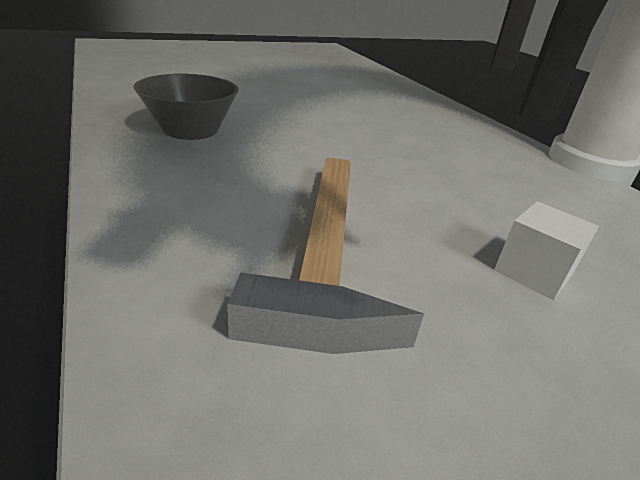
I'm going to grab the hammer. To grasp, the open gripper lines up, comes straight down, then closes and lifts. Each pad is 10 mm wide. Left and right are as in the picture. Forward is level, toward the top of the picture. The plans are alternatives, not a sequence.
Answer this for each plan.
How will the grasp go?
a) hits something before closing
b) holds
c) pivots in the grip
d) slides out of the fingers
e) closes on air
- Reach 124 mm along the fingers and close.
e
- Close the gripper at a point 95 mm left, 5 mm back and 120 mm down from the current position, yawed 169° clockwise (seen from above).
b
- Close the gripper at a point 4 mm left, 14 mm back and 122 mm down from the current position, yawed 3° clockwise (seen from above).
e
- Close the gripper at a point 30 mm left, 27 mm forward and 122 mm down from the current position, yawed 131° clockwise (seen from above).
a
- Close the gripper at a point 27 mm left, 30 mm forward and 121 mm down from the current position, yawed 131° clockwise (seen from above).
a
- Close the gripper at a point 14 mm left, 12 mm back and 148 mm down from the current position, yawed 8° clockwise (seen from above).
a
